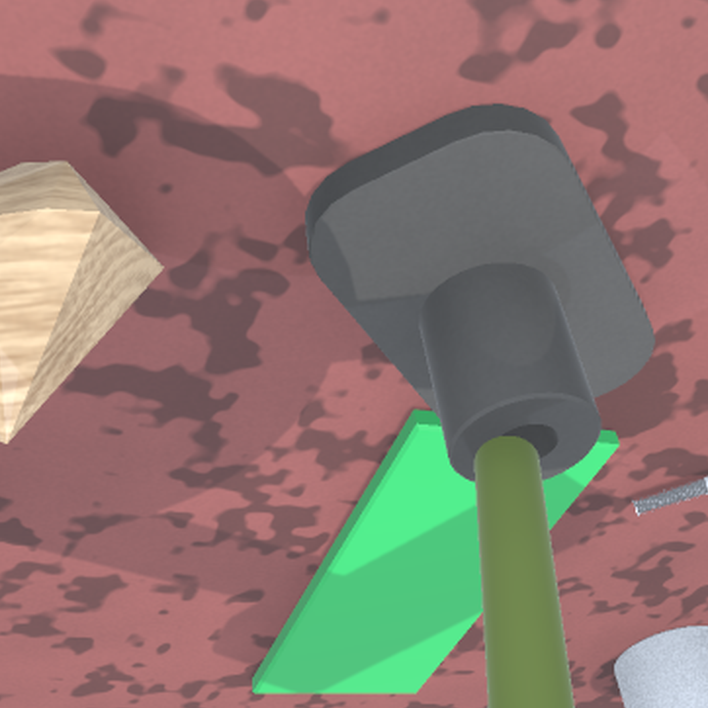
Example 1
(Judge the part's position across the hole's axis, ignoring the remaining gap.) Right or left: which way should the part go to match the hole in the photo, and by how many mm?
Right, 3 mm
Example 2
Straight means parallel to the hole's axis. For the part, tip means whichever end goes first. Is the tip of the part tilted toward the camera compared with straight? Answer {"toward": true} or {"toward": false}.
{"toward": false}
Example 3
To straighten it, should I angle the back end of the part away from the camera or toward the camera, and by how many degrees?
Away from the camera, 20 degrees
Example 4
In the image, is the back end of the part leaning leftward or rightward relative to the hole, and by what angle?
Leftward, 5°
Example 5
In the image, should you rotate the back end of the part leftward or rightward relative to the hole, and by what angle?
Rightward, 5°
